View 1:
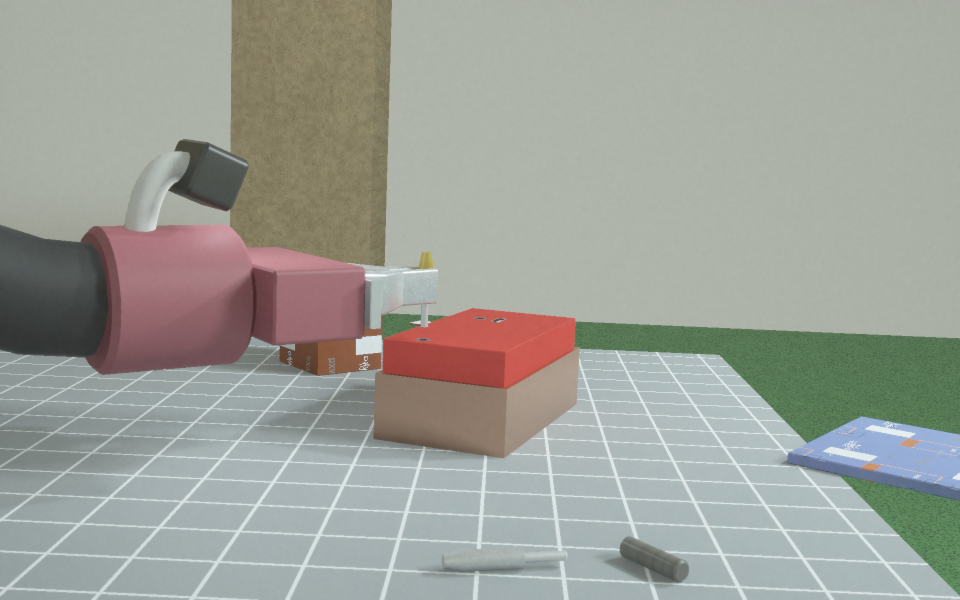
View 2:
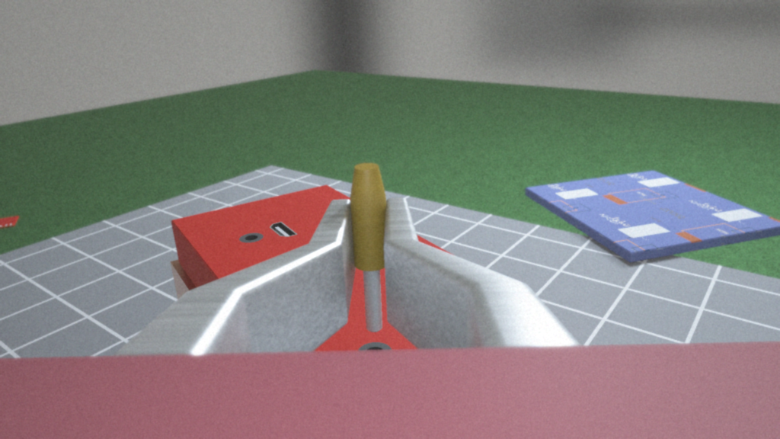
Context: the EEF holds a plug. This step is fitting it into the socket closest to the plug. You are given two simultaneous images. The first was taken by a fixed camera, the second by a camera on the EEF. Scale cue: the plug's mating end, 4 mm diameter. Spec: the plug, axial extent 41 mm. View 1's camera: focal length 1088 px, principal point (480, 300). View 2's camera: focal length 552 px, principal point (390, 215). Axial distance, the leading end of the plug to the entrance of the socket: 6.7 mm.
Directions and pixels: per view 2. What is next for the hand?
It's lined up and straight, so push it straight in.
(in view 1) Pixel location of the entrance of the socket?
(423, 339)
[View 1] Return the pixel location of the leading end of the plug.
(424, 327)
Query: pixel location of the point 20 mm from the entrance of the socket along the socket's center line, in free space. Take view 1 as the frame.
(424, 303)
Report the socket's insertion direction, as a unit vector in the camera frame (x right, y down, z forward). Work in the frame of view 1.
[-0.04, 0.99, 0.14]
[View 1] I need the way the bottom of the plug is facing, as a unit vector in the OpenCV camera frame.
[-0.04, 0.99, 0.14]
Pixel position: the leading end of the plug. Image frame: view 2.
(374, 329)
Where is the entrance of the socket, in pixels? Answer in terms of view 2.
(374, 352)
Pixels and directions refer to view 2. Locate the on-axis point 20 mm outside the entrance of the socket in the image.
(371, 281)
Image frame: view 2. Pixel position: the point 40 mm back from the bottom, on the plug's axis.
(366, 172)
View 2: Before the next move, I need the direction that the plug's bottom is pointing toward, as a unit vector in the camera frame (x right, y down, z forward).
[0.03, 0.93, 0.37]
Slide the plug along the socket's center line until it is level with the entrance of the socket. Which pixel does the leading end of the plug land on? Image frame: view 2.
(375, 352)
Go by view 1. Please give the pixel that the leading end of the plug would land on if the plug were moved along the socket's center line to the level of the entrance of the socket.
(423, 339)
